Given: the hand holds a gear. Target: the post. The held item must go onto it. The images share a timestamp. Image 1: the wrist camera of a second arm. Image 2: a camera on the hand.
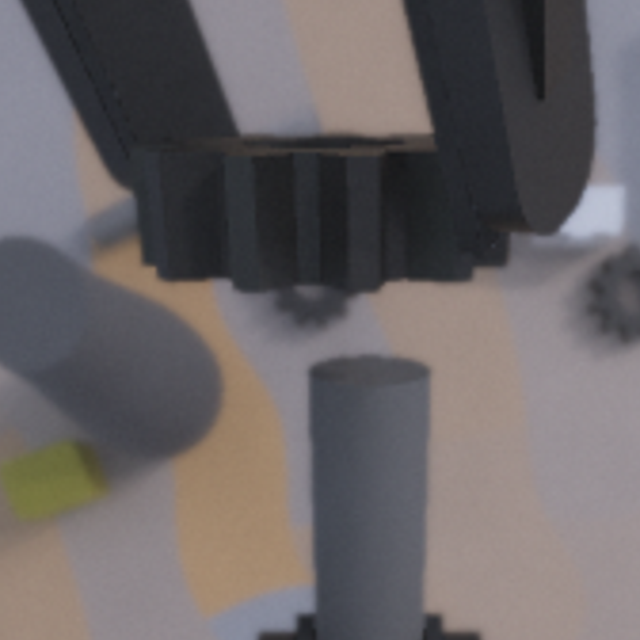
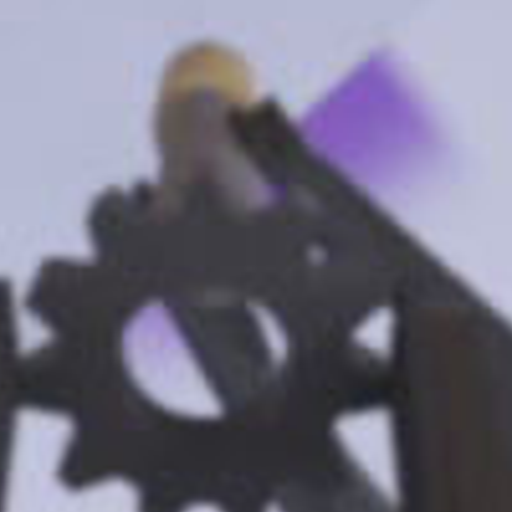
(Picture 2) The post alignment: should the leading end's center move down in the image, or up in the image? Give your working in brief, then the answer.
Leading end at (204, 339), post at (206, 247)
Gap along the axis ≈ 8.4 mm
Pushed straight on, it lands at (204, 308)
Its miss has a component of 61.1 px down in the image
Scale that way ≈ 12.83 px/mm
Offset = 61.1 / 12.83 = 4.8 mm
Final answer: Up

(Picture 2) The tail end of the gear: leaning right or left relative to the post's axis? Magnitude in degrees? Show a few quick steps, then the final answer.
Leading end at (204, 339)
10 mm back along its center line: (202, 383)
If it were straight, that would be at (203, 383)
The difference has a component of 1.6 px left
At about 15.53 px/mm, that's 1.6 / 15.53 = 0.1 mm
Its tail end leans asin(0.1 / 10) = 1° that way, so its leading end points right
Final answer: 1° left
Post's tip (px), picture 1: (369, 369)
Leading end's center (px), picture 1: (326, 261)
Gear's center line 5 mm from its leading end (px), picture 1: (324, 181)
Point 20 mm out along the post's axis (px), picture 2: (206, 318)
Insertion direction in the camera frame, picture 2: [0.00, -0.33, 0.94]
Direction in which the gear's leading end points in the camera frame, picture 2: [0.01, -0.33, 0.94]
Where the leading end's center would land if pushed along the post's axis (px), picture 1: (328, 382)
